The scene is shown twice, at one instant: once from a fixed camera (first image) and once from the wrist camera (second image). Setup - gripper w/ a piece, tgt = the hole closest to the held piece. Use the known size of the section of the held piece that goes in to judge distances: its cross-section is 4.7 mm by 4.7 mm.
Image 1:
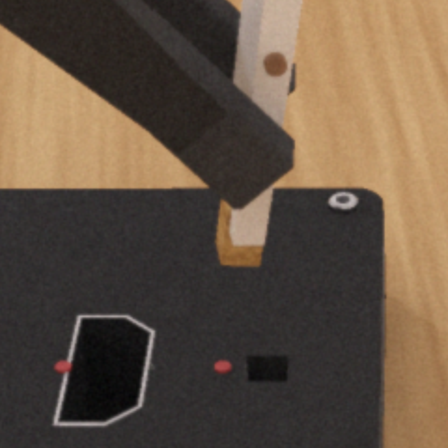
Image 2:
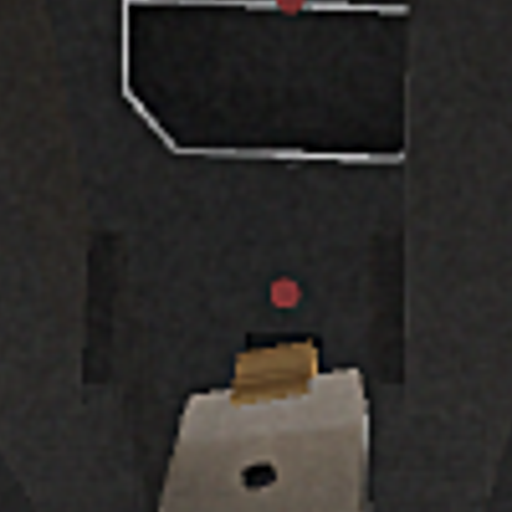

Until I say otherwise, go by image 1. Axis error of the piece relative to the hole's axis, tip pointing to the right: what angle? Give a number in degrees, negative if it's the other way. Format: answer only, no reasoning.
-9

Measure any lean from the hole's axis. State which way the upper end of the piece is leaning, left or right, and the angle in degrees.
Right, 9 degrees

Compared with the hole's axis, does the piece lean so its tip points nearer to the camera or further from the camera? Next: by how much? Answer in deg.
0°

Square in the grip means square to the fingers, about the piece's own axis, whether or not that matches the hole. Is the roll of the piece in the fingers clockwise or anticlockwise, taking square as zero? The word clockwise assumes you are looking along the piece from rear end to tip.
Anticlockwise

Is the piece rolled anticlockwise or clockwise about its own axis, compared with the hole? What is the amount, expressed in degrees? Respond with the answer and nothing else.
Anticlockwise, 12°

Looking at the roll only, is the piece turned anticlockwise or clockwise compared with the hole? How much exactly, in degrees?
Anticlockwise, 12°

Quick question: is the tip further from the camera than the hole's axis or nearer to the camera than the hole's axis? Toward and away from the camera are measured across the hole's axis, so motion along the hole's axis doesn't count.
Further

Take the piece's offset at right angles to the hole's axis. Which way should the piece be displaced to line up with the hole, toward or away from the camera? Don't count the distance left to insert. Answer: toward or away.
toward

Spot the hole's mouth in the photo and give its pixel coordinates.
(266, 368)

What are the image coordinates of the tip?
(237, 255)

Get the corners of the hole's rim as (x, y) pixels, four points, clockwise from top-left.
(246, 355), (288, 355), (286, 381), (243, 381)

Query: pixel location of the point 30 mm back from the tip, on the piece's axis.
(266, 33)

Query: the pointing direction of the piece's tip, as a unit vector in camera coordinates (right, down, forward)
[-0.12, 0.89, 0.43]

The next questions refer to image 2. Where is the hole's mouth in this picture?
(283, 369)

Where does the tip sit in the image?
(282, 380)

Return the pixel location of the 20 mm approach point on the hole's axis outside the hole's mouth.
(265, 439)

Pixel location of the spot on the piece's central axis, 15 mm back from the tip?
(271, 477)

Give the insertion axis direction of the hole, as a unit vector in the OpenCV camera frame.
[0.01, -0.36, 0.93]

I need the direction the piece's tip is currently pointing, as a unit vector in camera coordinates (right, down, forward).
[0.00, -0.50, 0.86]

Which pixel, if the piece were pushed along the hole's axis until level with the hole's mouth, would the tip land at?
(295, 329)

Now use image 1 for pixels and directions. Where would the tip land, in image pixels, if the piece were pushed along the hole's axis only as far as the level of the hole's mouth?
(243, 364)

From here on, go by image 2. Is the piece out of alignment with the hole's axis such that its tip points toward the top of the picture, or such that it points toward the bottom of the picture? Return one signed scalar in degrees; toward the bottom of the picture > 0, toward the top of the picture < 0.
-9

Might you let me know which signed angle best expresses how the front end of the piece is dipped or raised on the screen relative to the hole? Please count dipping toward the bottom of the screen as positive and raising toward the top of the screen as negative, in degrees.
-9°

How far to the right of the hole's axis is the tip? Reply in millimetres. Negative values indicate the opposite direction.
1

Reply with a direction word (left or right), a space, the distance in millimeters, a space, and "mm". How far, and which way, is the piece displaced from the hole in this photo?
right 1 mm
